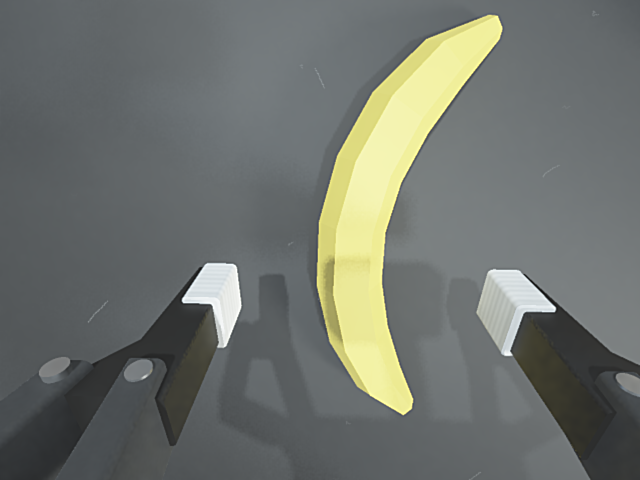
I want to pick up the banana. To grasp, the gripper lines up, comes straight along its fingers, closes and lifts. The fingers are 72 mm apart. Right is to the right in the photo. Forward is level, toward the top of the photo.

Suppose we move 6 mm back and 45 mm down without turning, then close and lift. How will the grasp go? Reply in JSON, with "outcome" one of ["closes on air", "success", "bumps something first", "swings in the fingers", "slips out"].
{"outcome": "success"}

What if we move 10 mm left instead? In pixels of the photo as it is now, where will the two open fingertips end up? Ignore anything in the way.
(207, 286) and (448, 292)

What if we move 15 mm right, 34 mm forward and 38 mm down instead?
(299, 172) and (484, 175)
